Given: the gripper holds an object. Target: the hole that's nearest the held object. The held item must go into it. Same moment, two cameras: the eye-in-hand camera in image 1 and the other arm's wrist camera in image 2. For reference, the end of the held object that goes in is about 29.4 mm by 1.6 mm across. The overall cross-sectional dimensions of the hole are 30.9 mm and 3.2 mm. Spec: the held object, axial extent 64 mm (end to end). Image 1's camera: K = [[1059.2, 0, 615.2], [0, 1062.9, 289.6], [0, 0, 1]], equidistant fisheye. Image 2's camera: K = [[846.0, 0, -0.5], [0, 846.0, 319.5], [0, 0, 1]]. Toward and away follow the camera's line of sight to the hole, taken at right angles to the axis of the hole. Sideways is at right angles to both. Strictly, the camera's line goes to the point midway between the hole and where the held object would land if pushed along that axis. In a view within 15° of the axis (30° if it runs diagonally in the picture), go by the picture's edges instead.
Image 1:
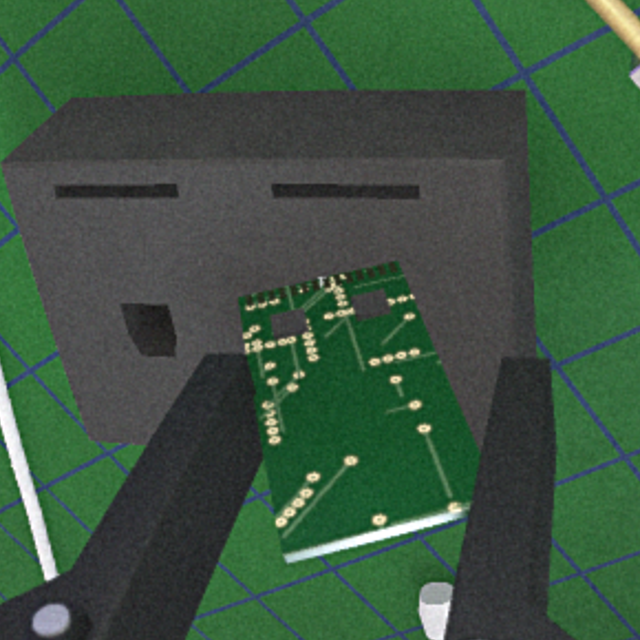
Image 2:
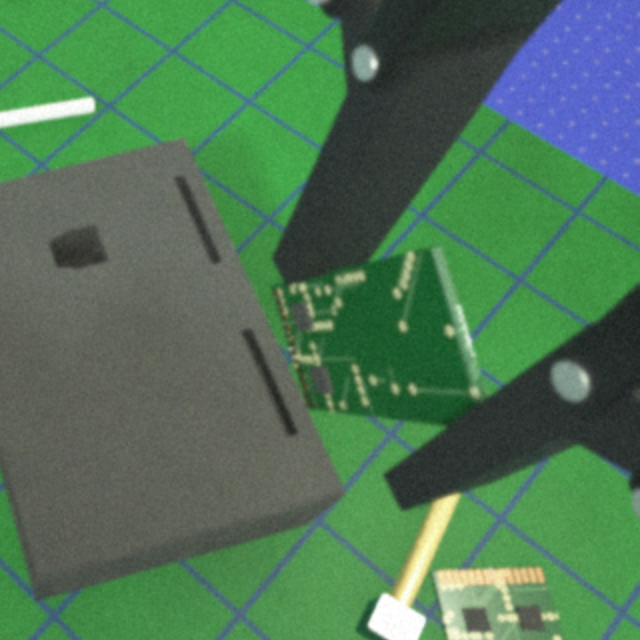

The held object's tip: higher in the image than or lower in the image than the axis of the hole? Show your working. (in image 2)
Tip at (291, 346), hole at (268, 380)
Gap along the axis ≈ 28.7 mm
Pushed straight in, it lands at (262, 391)
Its miss has a component of 11.1 px down in the image
Scale that way ≈ 3.63 px/mm
Offset = 11.1 / 3.63 = 3.1 mm
=> lower
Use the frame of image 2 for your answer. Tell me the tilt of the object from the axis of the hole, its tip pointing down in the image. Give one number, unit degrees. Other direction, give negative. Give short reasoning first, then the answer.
Tip at (291, 346)
50 mm back along its center line: (412, 340)
If it were straight, that would be at (366, 229)
The difference has a component of 102.2 px down in the image
At about 5.22 px/mm, that's 102.2 / 5.22 = 19.6 mm
Its tail end leans asin(19.6 / 50) = 23° that way, so its tip points up in the image
=> -23
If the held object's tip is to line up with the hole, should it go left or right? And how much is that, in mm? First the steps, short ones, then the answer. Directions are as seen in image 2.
Tip at (291, 346), hole at (268, 380)
Gap along the axis ≈ 28.7 mm
Pushed straight in, it lands at (262, 391)
Its miss has a component of 7.7 px left
Scale that way ≈ 3.89 px/mm
Offset = 7.7 / 3.89 = 2.0 mm
=> right, 2.0 mm
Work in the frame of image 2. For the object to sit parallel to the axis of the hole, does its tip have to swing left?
no
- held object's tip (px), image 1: (318, 281)
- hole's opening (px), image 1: (344, 191)
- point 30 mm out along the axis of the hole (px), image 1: (301, 272)
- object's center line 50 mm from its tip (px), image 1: (371, 461)
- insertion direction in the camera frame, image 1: [0.04, -0.55, 0.84]
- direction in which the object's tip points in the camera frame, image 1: [-0.37, -0.50, 0.78]
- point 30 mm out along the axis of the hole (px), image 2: (299, 331)
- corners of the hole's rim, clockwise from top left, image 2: (240, 330), (251, 327), (298, 433), (286, 437)
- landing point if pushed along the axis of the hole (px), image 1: (357, 203)
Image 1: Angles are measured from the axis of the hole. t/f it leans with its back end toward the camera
true
